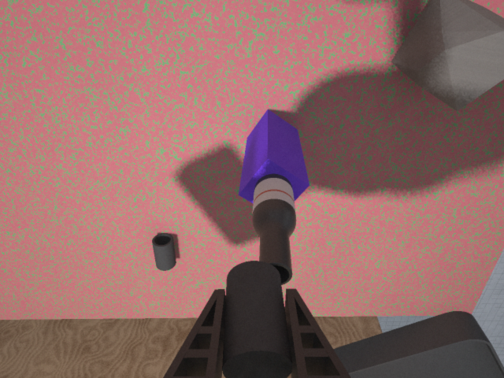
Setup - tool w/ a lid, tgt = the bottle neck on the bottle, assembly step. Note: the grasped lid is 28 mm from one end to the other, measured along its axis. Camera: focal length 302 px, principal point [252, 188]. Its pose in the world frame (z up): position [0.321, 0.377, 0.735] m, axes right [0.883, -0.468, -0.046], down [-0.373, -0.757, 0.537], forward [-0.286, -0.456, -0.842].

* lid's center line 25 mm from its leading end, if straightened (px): [249, 356]
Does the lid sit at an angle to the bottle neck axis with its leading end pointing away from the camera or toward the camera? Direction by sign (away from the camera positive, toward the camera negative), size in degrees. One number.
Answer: -1
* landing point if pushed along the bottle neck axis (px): [254, 269]
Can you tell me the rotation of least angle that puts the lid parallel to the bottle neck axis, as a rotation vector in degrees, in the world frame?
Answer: [-3, -4, 0]
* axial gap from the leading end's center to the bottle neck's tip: 3.9 mm
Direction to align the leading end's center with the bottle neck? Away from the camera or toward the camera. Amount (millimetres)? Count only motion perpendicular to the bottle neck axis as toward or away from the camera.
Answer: away, 2.3 mm
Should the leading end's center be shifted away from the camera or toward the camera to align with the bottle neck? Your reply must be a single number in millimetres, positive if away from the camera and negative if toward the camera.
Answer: 2.3
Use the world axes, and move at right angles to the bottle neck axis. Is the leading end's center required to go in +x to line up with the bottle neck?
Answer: yes
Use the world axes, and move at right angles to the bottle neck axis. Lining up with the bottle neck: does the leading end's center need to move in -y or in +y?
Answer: -y
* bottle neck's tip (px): [275, 275]
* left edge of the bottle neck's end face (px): [258, 274]
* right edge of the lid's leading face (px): [280, 278]
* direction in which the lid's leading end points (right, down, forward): [-0.03, -0.54, 0.84]
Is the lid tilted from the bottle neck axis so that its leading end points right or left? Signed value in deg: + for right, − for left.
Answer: -4
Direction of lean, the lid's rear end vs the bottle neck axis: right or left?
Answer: right
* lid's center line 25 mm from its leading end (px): [257, 357]
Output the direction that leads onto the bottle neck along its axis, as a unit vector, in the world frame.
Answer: [0.00, 0.00, -1.00]
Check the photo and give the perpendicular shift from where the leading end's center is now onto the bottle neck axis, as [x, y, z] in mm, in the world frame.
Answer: [5.4, -5.3, 0.0]
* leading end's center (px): [253, 279]
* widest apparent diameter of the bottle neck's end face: 34 px
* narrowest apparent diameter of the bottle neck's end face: 23 px
